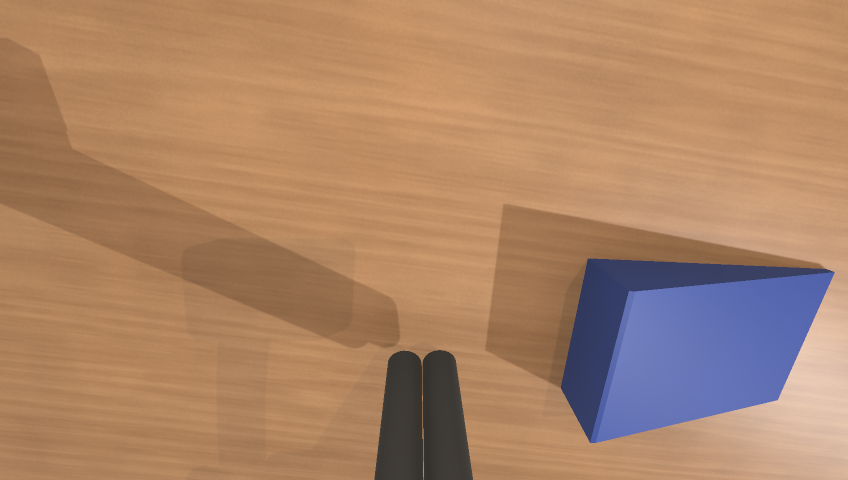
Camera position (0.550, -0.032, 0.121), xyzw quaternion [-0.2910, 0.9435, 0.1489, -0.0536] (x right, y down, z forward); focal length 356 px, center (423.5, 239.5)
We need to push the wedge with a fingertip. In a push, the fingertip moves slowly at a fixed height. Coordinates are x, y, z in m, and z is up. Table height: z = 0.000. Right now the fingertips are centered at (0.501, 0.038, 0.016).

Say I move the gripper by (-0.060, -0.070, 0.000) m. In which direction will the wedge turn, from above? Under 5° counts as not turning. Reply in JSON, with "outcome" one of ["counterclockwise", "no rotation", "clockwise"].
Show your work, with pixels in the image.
The push goes from (422, 374) to (686, 312).
In the image, it goes mostly right.
The center of mass is at (672, 344). Projected to the push's height, it's at (684, 355).
The push's line passes above the center of mass.
Pushing right, above the center of mass, turns it clockwise.
Answer: {"outcome": "clockwise"}

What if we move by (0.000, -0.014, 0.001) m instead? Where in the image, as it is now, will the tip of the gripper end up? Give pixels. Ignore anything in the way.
(444, 348)

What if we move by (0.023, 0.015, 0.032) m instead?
(322, 455)

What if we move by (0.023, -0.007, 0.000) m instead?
(377, 329)

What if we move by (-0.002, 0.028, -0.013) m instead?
(388, 402)
